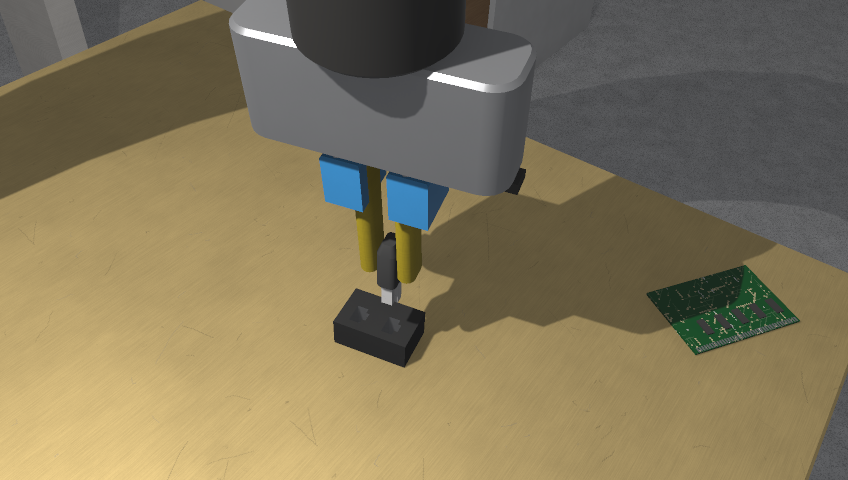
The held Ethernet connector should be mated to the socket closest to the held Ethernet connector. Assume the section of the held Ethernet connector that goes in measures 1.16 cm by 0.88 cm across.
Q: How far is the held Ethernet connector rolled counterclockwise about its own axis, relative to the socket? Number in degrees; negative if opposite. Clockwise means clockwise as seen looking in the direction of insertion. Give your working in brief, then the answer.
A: Across its tip, its midline runs from x=383, y=295 to x=397, y=299
Matched to the socket, that would run from x=383, y=294 to x=397, y=299
So it's rolled about 2° counterclockwise
So: 2
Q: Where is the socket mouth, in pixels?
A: x=390, y=325
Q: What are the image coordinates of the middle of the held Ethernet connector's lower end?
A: x=390, y=297
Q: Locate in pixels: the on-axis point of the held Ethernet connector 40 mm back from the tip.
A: x=390, y=246
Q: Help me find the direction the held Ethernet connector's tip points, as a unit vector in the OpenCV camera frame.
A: [-0.03, 0.74, 0.68]
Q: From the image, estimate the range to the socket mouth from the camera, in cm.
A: 45.1 cm
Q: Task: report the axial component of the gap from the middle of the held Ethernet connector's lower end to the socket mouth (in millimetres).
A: 28.2 mm
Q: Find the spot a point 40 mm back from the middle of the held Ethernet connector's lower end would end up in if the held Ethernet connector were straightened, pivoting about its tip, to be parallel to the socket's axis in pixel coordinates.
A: x=391, y=246
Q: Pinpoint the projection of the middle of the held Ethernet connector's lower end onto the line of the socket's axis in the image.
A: x=391, y=293
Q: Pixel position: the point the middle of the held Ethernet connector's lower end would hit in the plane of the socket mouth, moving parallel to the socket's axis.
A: x=390, y=329
